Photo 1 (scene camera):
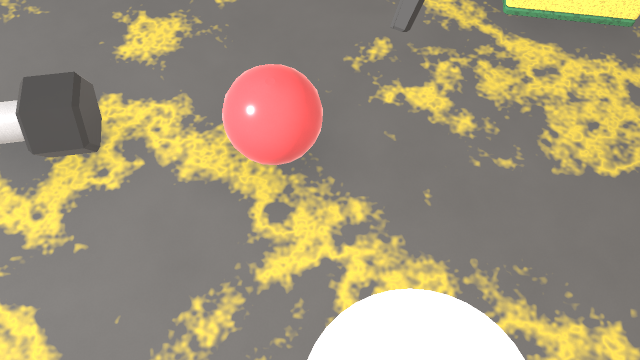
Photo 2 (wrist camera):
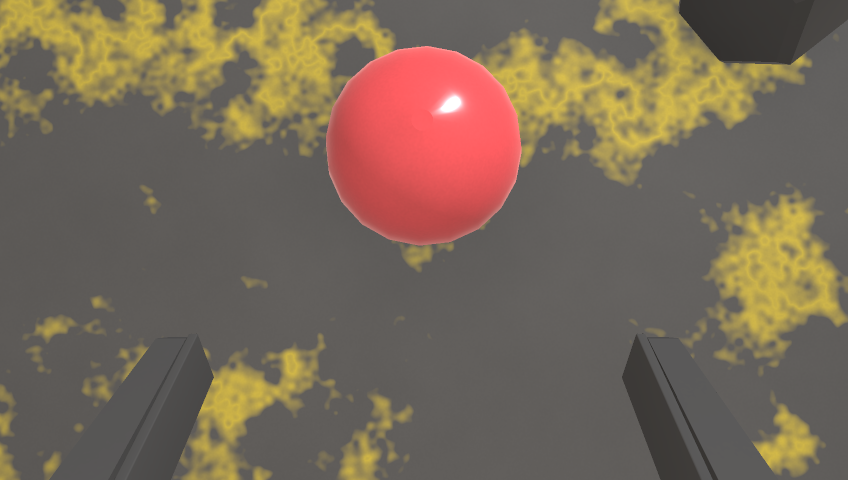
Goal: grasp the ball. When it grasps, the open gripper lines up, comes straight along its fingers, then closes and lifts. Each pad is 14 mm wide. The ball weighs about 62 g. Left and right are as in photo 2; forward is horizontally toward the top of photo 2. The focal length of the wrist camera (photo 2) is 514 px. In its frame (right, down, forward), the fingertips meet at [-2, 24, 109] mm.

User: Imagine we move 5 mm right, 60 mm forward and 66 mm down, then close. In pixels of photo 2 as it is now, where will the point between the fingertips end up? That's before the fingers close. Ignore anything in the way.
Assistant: [434, 150]

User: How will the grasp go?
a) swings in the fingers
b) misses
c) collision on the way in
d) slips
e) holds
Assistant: e

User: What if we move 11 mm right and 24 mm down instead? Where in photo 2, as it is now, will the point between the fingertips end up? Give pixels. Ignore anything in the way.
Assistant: [463, 340]
